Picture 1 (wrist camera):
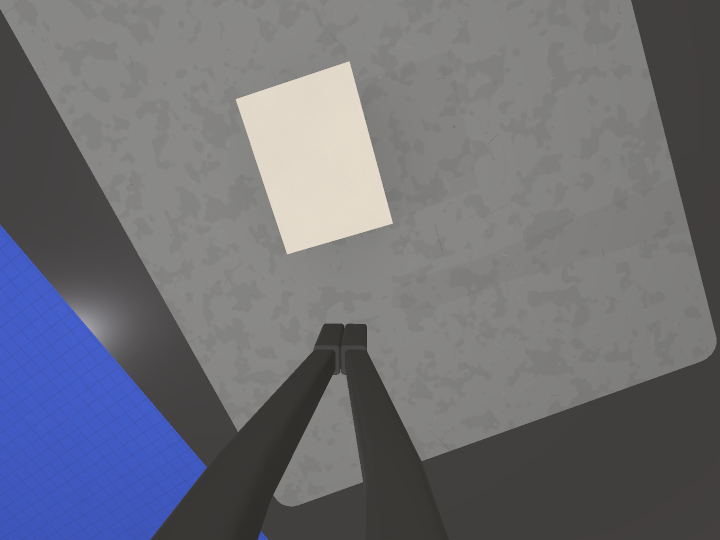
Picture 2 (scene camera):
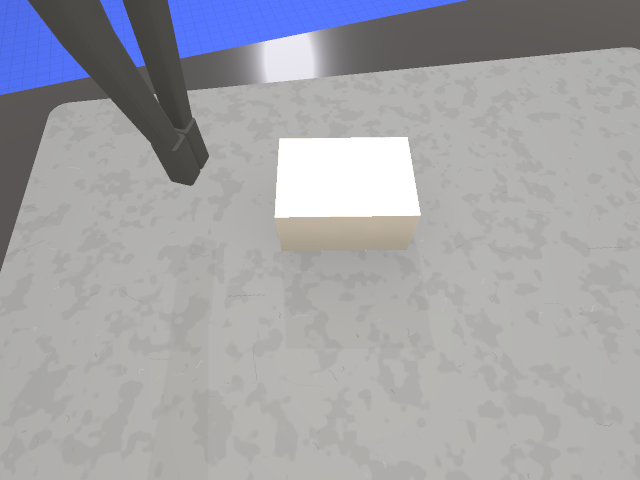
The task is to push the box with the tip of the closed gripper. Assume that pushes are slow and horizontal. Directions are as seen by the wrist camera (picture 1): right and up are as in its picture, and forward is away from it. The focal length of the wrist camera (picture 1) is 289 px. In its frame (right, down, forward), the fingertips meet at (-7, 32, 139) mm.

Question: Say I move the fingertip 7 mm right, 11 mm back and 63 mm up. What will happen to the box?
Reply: It slides, and turns counterclockwise by about 10° (seen from above).

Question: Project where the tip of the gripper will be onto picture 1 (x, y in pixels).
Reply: (359, 197)

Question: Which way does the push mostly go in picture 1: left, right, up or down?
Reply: up

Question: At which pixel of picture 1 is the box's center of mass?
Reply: (322, 169)

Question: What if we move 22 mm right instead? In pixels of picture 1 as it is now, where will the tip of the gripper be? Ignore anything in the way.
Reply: (390, 335)

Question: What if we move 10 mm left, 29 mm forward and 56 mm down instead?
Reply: (331, 420)

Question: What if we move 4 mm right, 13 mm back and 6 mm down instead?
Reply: (352, 357)
